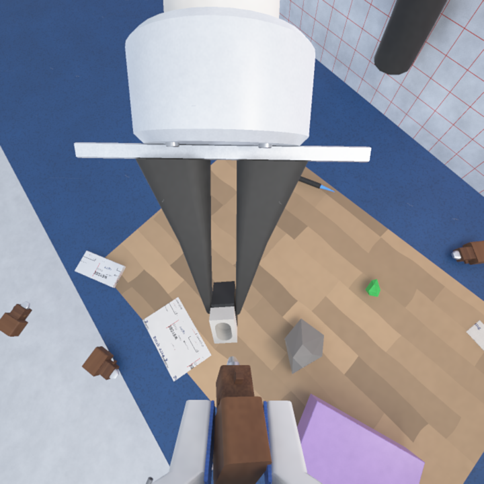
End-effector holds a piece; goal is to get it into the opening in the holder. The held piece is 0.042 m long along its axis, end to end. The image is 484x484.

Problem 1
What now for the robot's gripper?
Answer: Swing the piece's rear end 6° left and 2° to the near side, pivoting on its tip. Turn it 16° counterclockwise, as seen from its rear end. Move the piece 4.3 mm left and 5.1 mm to the near side. Then slide it straight in.
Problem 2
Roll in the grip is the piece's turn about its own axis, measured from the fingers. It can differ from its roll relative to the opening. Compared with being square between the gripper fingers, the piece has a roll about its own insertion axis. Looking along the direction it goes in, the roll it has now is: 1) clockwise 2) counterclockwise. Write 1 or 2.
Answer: 1
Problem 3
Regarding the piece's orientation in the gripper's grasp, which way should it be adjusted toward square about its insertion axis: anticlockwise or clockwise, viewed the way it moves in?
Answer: Anticlockwise
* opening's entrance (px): [223, 331]
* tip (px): [231, 360]
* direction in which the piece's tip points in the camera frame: [-0.11, -0.60, 0.79]
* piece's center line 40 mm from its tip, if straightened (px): [228, 469]
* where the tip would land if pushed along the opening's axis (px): [232, 338]
